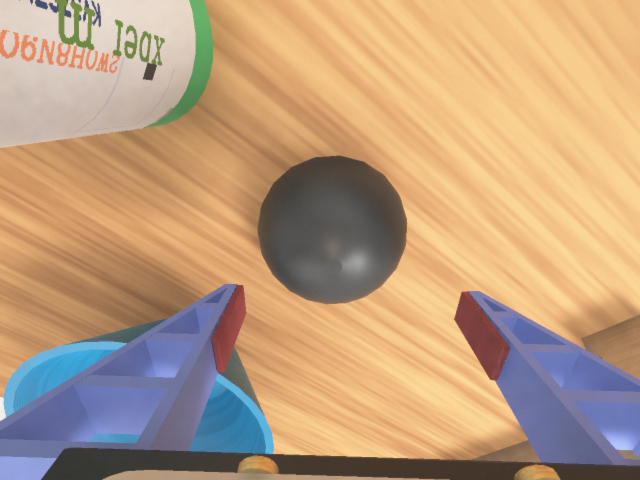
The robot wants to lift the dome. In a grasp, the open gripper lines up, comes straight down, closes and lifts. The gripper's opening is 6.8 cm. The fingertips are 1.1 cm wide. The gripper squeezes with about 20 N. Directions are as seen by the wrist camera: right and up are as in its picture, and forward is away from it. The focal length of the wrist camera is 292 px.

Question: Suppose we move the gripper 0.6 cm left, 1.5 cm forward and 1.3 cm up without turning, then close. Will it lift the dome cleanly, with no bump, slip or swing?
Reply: No

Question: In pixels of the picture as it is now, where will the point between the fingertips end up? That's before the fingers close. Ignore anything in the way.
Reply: [331, 259]

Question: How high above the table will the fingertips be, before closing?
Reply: 2.0 cm
